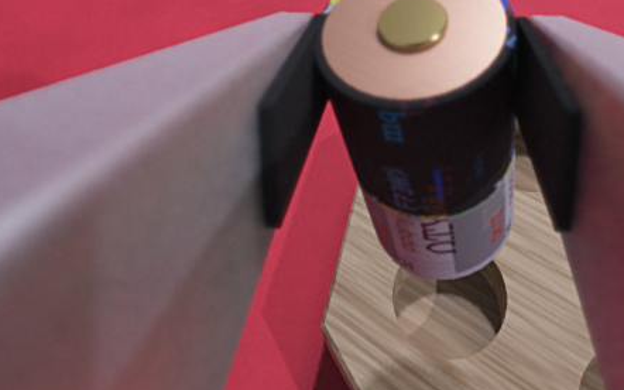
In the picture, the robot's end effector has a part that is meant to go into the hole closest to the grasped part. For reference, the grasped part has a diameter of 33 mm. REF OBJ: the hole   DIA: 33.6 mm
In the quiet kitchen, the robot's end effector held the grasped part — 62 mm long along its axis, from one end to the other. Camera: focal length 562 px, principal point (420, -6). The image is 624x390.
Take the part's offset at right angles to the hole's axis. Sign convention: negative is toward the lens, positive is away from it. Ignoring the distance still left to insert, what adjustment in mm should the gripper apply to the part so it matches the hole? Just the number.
-0.7
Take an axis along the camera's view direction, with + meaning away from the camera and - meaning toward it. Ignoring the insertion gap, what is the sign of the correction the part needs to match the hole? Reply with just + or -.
-
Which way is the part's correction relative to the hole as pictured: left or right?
Right
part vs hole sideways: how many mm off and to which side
3.9 mm, left
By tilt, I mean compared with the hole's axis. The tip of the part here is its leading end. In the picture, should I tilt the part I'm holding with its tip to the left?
Yes
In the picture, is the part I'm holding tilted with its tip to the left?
No
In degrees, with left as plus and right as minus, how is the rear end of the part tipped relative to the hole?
+7°
